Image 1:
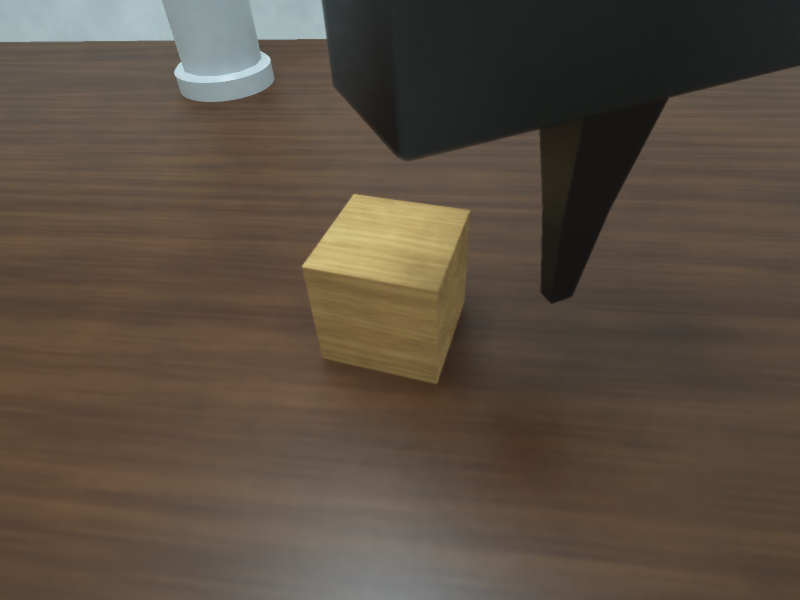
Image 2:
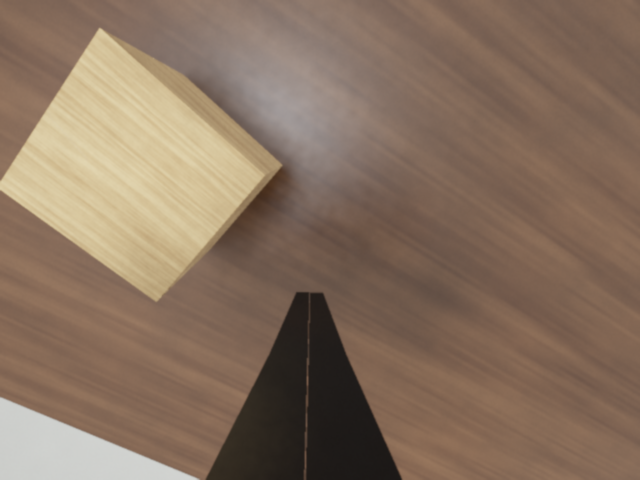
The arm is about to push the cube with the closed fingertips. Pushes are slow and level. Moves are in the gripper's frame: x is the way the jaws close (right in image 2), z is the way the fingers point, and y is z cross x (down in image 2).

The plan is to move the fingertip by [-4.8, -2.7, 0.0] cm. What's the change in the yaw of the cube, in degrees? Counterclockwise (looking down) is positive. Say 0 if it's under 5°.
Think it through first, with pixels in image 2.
The push goes from [309, 299] to [176, 226].
In image 2, it goes mostly left.
The center of mass is at [171, 173]. Projected to the push's height, it's at [158, 176].
The push's line passes below the center of mass.
Pushing left, below the center of mass, turns it clockwise.
Answer: -19
